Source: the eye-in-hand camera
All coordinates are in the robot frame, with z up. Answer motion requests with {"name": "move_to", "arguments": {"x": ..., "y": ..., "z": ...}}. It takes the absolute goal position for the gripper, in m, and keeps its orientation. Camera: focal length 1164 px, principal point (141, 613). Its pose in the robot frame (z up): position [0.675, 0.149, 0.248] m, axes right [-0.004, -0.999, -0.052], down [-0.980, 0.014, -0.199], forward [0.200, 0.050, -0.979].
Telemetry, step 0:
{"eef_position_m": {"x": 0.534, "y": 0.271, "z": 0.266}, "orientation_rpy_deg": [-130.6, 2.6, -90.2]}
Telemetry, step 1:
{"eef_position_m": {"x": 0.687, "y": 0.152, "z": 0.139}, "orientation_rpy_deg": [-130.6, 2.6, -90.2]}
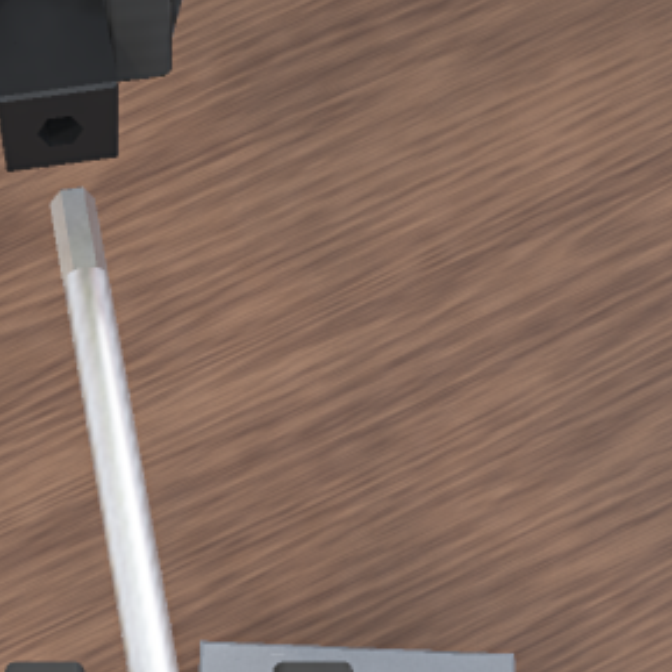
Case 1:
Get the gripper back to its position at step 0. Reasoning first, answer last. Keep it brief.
Now at {"x": 0.687, "y": 0.152, "z": 0.139}
Move by {"x": -0.153, "y": 0.119, "z": 0.127}
x: 0.687 - 0.153 = 0.534
y: 0.152 + 0.119 = 0.271
z: 0.139 + 0.127 = 0.266
=> {"name": "move_to", "arguments": {"x": 0.534, "y": 0.271, "z": 0.266}}
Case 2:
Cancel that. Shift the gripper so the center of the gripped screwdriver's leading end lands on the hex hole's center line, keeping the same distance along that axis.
{"name": "move_to", "arguments": {"x": 0.687, "y": 0.152, "z": 0.139}}
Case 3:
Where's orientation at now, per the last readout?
[-130.6, 2.6, -90.2]
